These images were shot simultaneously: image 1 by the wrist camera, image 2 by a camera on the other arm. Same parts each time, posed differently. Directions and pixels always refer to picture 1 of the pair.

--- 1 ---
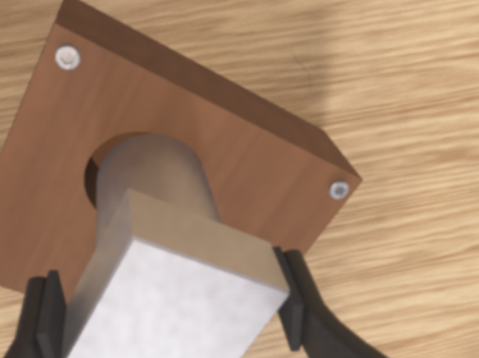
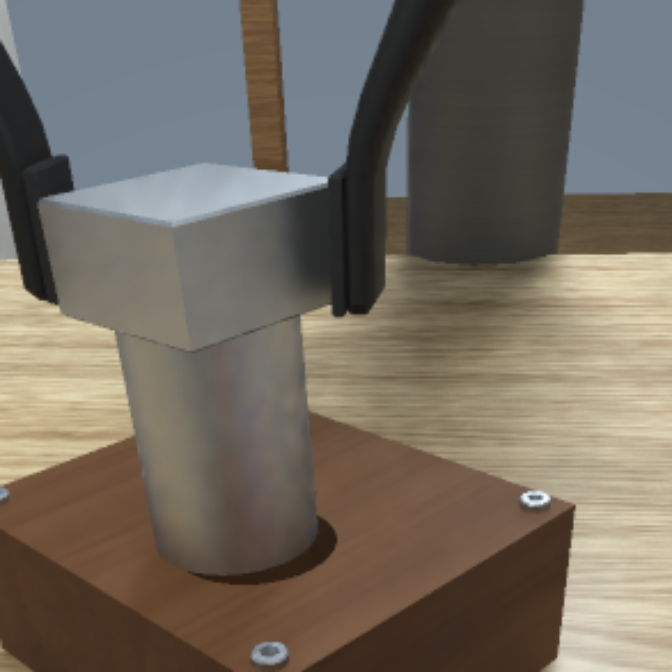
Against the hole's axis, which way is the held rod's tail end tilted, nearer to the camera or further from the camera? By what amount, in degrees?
0.1 degrees further

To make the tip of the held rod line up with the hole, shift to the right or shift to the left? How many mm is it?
3.5 mm left

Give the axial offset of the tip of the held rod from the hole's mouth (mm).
1.3

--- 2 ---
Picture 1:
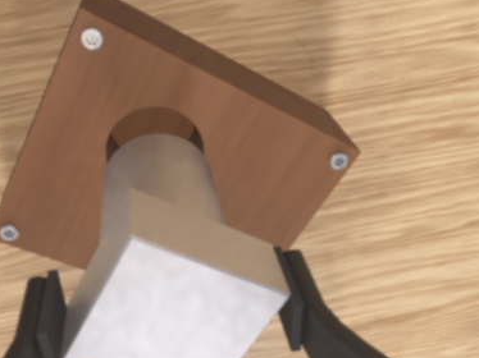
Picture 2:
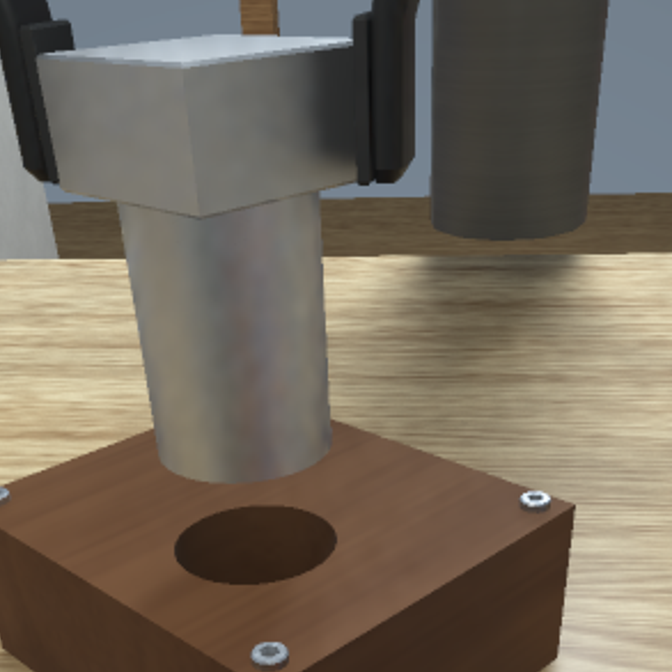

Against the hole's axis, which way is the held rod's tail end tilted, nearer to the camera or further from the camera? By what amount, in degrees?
0.0 degrees

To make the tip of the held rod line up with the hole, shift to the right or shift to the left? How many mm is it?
0.0 mm

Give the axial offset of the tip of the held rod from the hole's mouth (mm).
18.7

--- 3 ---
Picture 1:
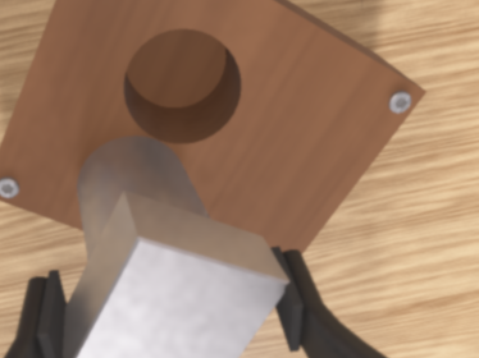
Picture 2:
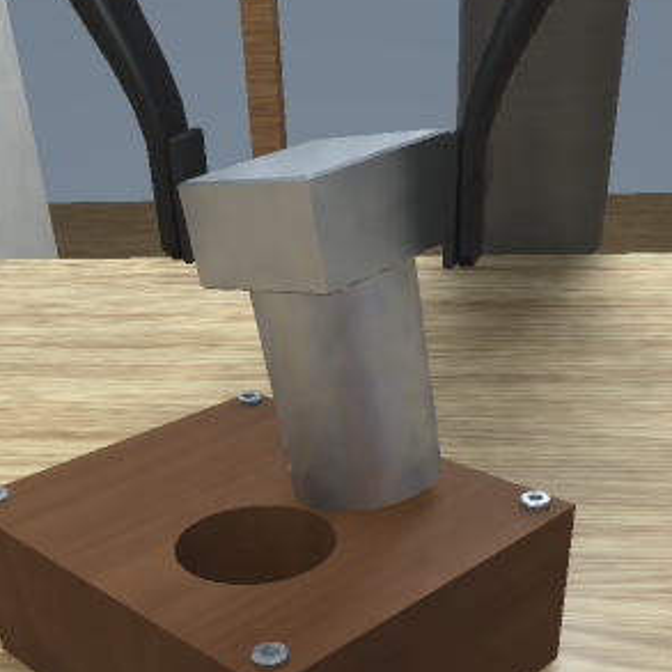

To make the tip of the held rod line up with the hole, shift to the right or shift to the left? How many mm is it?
16.0 mm right

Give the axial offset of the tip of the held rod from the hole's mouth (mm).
2.3
